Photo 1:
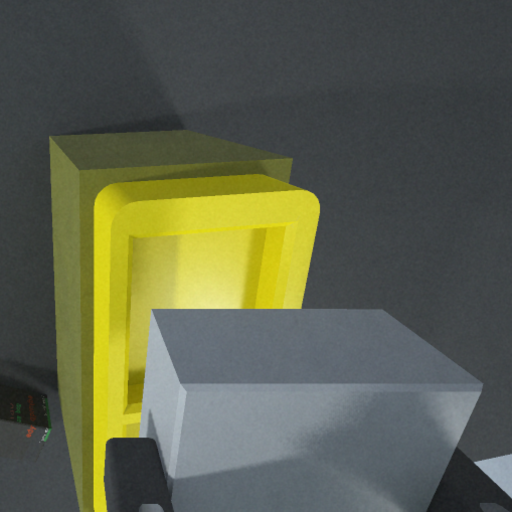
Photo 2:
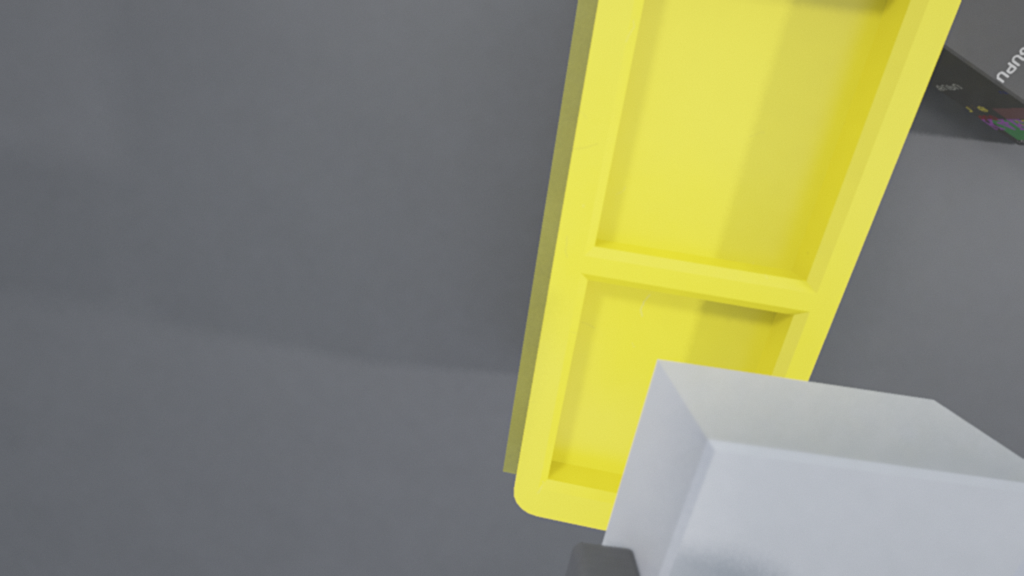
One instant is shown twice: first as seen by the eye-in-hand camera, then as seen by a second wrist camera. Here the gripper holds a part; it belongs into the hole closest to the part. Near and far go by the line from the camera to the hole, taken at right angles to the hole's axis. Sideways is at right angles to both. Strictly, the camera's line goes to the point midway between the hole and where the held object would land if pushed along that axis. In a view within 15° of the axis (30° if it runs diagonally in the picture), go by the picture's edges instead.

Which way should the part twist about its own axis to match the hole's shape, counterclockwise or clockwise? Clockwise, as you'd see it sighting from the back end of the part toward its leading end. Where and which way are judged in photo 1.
Counterclockwise
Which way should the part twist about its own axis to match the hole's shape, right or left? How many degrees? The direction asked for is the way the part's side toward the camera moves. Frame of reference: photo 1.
Left, 2°
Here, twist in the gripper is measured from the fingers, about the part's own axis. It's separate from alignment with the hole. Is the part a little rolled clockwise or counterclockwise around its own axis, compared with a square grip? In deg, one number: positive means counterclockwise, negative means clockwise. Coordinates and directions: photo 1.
0
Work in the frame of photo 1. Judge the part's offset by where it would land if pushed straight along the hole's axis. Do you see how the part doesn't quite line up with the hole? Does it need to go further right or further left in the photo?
It needs to go further right.
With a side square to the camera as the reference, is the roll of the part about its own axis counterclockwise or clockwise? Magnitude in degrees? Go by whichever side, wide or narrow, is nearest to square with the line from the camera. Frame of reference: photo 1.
Clockwise, 30°
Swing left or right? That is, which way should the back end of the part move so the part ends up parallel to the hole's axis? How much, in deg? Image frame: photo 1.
Right, 7°
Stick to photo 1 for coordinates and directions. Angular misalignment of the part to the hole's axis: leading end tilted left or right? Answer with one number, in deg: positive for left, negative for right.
-7
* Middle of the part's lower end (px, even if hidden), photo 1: [241, 417]
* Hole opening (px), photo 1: [205, 323]
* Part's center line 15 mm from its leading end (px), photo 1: [276, 482]
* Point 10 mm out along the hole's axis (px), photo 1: [222, 343]
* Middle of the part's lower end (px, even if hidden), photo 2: [737, 517]
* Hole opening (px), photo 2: [659, 409]
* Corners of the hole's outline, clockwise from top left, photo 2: [587, 282], [797, 318], [722, 520], [546, 484]
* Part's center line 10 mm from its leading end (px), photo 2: [765, 565]
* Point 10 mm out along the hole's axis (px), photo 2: [666, 434]
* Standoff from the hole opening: 0.033 m
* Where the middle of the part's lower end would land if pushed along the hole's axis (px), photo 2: [695, 412]
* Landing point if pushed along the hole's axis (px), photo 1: [179, 329]
